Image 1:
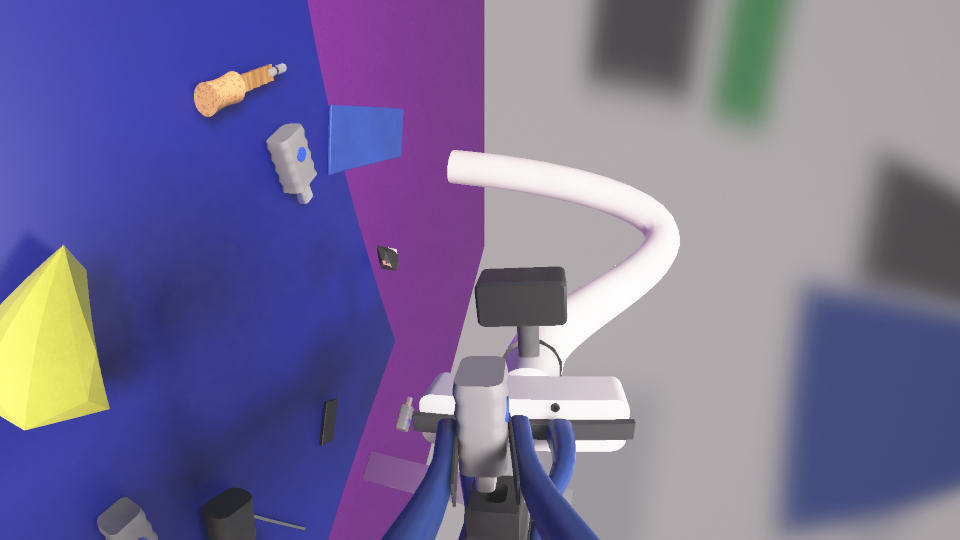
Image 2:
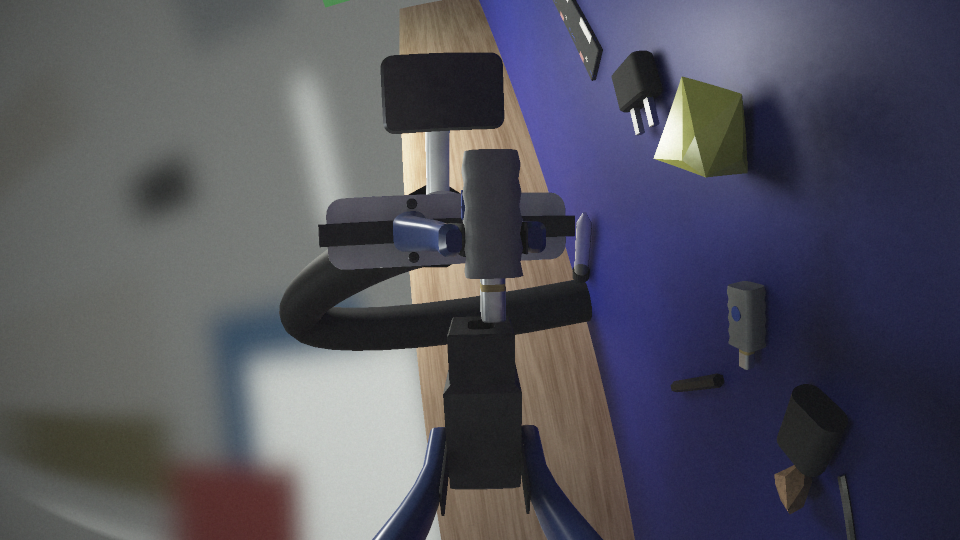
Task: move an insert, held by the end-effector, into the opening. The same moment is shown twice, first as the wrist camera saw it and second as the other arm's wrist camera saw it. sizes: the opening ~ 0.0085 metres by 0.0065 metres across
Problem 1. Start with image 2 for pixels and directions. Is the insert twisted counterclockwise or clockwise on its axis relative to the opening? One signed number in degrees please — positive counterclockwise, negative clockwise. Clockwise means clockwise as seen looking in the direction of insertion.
+3.7
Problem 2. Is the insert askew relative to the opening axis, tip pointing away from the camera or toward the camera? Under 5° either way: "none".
none
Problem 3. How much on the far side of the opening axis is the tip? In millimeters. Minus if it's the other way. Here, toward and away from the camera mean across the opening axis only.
-2
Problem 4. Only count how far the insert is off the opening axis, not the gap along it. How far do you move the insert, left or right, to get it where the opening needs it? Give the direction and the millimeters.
3 mm left
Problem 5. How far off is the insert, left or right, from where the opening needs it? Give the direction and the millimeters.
3 mm right
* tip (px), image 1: (486, 484)
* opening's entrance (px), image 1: (496, 492)
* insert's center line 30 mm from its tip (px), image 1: (482, 400)
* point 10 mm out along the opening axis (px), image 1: (495, 468)
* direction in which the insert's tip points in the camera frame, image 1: [0.04, 0.98, 0.22]
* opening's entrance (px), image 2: (480, 324)
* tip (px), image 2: (493, 318)
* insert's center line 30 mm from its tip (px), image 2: (490, 192)
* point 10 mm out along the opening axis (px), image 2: (479, 284)
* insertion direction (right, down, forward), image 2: [0.03, 0.99, 0.13]
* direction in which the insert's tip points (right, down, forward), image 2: [0.03, 0.99, 0.13]
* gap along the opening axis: 2 mm
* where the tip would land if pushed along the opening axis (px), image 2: (493, 325)
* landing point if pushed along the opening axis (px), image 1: (486, 488)
